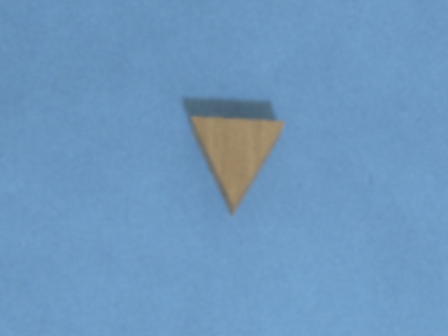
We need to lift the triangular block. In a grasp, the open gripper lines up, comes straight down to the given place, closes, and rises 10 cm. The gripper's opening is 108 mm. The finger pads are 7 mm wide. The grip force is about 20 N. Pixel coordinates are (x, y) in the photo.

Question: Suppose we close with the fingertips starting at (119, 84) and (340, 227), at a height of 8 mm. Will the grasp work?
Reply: Yes.
